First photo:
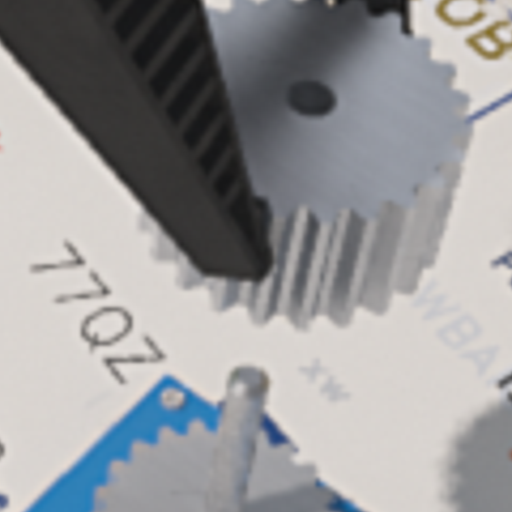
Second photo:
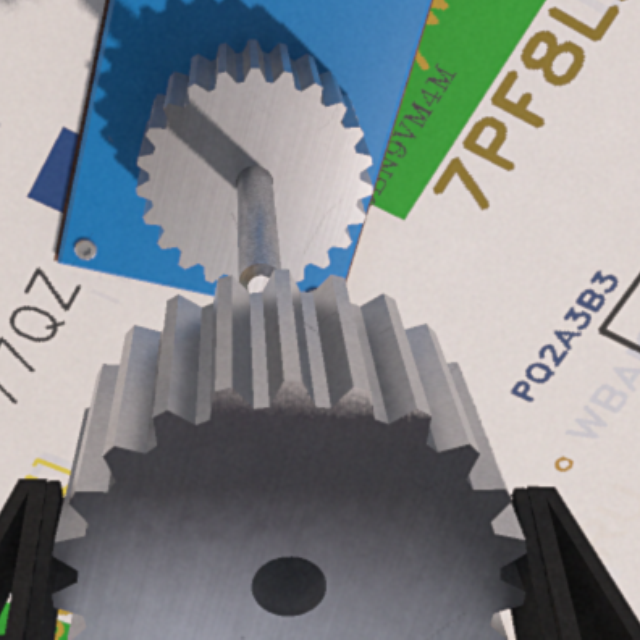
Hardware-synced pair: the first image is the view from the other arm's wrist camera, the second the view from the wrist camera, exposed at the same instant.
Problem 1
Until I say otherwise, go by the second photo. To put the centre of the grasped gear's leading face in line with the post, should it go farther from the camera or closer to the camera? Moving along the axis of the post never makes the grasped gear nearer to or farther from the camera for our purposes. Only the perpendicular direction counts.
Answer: Farther
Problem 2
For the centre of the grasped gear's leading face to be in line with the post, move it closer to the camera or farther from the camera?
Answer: Farther
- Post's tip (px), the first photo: (250, 376)
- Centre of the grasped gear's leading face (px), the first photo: (288, 207)
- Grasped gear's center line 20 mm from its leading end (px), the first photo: (308, 109)
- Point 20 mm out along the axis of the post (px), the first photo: (266, 295)
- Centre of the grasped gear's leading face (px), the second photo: (278, 447)
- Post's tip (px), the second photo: (260, 287)
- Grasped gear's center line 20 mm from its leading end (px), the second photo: (287, 571)
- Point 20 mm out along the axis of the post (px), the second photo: (265, 355)
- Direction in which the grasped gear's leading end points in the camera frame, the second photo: [-0.01, -0.35, 0.94]
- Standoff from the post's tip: 41.5 mm
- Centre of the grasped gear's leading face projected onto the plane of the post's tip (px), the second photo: (267, 283)
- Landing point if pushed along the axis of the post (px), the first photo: (252, 382)
